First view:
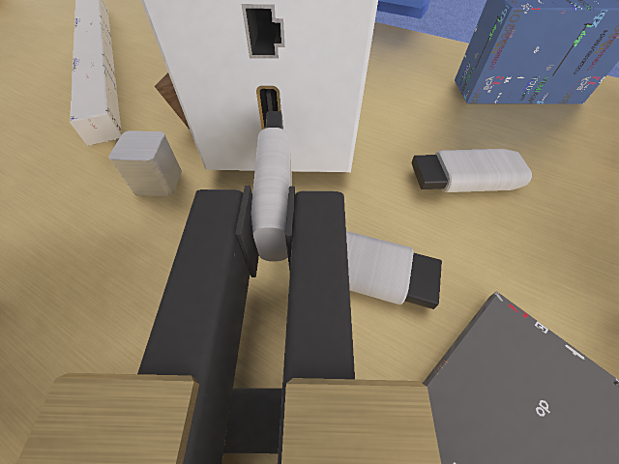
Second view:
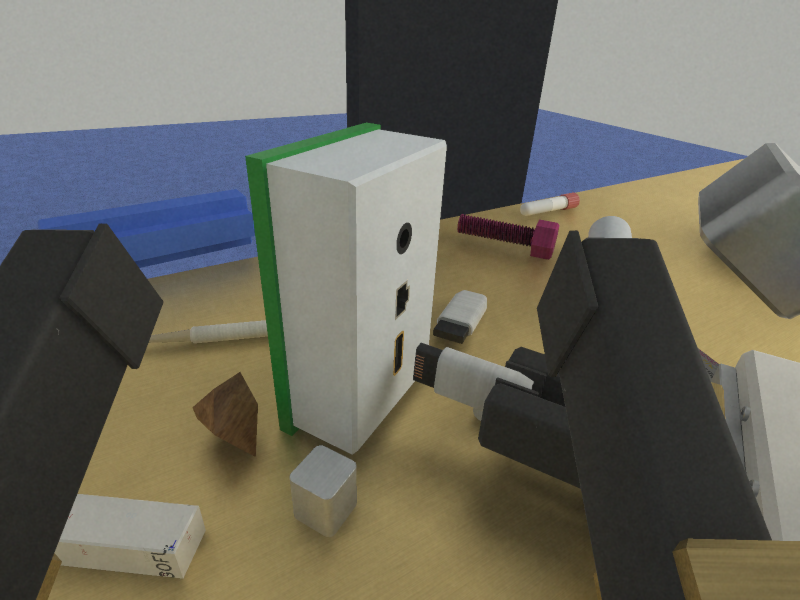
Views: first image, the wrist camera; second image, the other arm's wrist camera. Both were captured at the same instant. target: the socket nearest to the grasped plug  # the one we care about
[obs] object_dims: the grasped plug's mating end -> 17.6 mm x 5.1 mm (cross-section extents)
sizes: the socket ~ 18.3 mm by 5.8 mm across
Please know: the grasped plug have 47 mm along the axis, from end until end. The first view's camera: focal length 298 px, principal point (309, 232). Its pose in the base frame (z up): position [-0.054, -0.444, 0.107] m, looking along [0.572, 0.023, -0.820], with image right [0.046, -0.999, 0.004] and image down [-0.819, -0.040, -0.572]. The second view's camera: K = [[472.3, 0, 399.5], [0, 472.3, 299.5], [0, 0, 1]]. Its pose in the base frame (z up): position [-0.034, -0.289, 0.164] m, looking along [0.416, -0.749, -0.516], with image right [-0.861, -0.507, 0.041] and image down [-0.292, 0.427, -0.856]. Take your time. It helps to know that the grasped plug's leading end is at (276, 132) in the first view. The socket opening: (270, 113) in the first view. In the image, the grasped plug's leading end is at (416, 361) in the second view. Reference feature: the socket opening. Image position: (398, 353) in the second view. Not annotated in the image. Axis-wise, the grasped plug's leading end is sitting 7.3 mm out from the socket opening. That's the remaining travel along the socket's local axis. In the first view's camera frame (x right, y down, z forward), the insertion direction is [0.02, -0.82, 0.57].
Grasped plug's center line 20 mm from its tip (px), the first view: (274, 173)
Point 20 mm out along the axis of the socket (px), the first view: (264, 149)
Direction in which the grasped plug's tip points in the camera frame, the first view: [-0.03, -0.84, 0.54]
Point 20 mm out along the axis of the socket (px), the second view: (442, 370)
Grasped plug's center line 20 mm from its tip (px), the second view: (462, 378)
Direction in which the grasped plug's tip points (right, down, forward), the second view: [-0.90, -0.29, 0.34]
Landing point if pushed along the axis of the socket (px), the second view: (401, 355)
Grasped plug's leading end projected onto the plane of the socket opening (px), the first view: (278, 120)
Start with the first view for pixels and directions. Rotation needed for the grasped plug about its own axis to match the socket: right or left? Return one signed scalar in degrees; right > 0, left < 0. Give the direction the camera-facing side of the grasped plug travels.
0
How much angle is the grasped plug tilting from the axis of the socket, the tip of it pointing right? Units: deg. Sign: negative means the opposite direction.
-3
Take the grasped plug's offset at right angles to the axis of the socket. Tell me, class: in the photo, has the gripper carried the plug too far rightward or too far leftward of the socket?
It has carried it too far rightward.
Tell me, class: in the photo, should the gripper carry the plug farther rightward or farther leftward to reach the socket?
It should carry it farther leftward.
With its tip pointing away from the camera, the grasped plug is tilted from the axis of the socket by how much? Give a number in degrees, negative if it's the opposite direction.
-1
